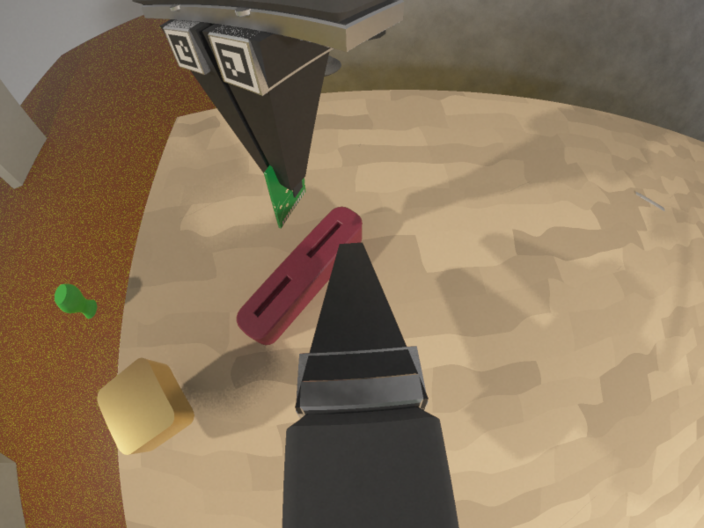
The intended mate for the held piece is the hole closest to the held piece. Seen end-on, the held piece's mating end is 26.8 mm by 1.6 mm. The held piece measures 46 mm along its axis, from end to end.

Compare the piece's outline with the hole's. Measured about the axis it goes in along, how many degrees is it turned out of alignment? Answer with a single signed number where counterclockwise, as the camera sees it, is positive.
+13 degrees
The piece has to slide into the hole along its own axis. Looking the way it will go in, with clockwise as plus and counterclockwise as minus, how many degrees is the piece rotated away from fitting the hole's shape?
-13°
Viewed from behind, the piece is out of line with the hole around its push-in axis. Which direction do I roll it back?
Clockwise
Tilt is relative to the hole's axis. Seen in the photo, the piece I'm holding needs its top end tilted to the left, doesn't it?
Yes
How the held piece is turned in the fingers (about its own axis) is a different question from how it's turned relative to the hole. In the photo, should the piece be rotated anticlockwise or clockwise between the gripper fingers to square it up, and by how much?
It should be rotated 11° clockwise between the fingers.
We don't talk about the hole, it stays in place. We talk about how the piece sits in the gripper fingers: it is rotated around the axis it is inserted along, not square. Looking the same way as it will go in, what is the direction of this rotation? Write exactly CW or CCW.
CCW
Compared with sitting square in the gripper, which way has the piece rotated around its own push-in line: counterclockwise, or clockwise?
It has rotated counterclockwise, by 11 degrees.
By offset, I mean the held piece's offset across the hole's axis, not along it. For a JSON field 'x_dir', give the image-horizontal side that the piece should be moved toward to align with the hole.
right
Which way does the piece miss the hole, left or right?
left
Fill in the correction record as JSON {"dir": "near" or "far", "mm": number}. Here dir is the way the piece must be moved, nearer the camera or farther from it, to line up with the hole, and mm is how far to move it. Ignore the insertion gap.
{"dir": "near", "mm": 8.9}
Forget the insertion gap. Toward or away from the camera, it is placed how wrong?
Too far away from the camera
